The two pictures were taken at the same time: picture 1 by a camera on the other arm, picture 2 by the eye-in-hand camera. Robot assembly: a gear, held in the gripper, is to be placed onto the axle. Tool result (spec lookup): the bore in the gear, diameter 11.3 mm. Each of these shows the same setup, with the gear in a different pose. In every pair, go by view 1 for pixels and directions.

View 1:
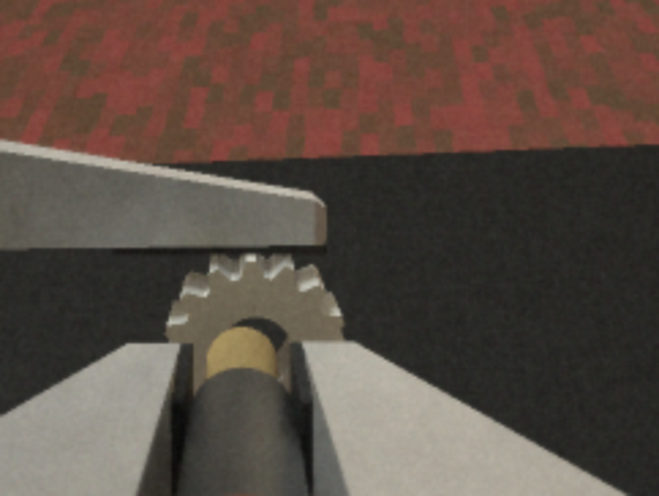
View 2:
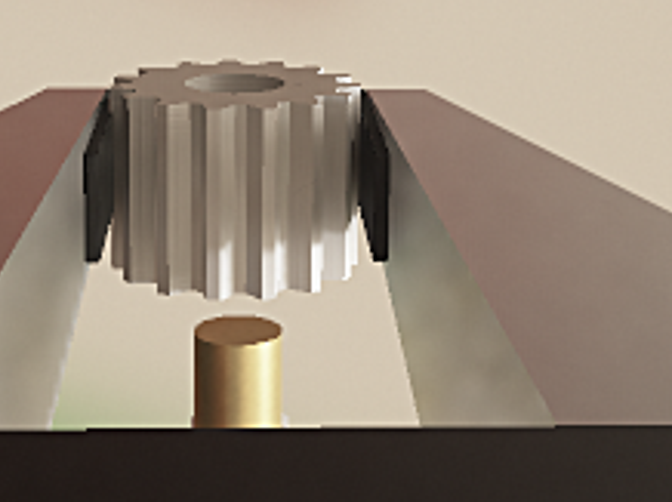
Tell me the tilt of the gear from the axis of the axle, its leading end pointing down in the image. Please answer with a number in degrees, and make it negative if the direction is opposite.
0

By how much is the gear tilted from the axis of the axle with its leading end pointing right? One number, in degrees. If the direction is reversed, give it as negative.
0

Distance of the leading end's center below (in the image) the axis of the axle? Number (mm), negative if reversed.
0.4

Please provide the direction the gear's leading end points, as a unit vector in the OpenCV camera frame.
[0.04, 0.21, -0.98]

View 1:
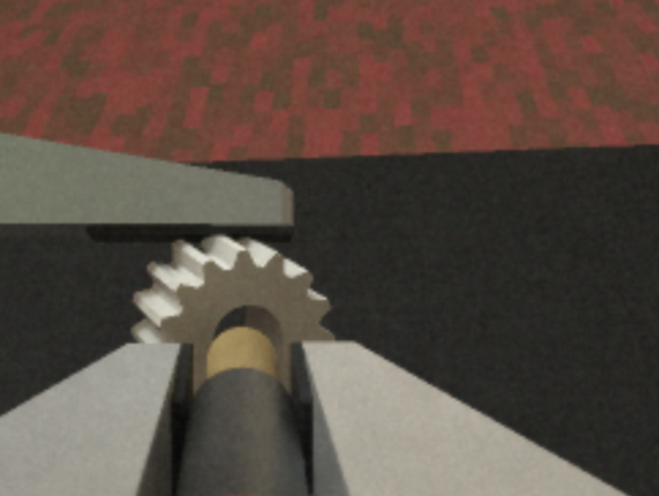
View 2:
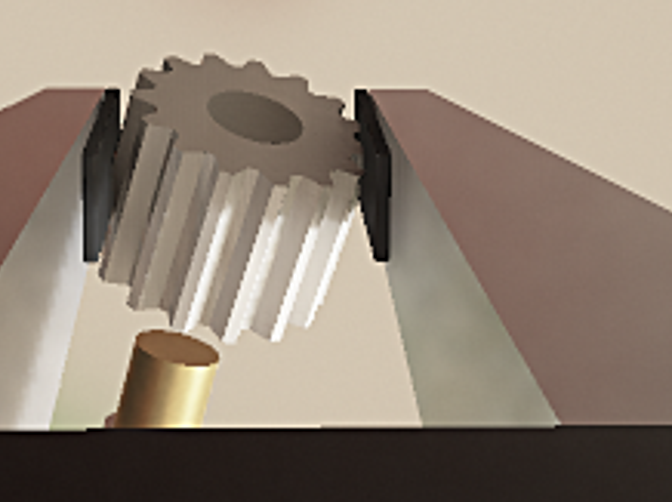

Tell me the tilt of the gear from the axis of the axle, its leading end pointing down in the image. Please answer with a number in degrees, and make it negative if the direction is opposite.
1

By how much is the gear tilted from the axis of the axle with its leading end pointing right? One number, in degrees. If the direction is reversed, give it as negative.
15

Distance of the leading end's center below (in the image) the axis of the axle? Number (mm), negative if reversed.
-1.0

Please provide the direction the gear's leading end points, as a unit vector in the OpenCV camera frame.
[0.30, 0.23, -0.93]
